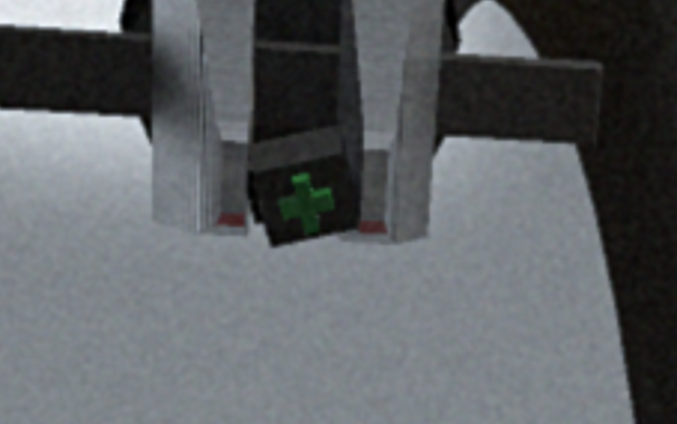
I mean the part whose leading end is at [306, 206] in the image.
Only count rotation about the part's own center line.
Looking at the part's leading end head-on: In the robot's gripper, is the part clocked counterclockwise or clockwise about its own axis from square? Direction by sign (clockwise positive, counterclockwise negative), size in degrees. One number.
-15
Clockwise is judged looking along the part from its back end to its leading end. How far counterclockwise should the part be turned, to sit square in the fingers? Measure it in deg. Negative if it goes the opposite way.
15
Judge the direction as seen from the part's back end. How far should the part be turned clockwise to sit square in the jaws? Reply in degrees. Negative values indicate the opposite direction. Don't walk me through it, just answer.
-15
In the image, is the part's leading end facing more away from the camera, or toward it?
toward
